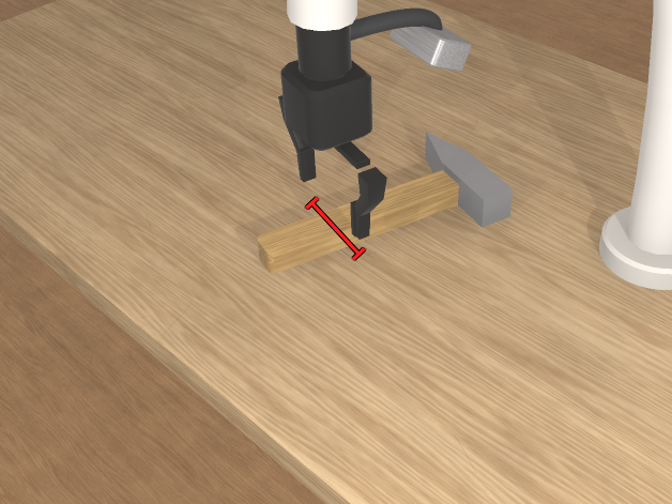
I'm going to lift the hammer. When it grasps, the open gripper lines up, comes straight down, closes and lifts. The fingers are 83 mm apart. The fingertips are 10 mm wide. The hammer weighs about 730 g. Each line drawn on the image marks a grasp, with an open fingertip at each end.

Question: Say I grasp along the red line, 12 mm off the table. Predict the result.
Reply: It swings in the fingers, since they grip too far from its center of mass.
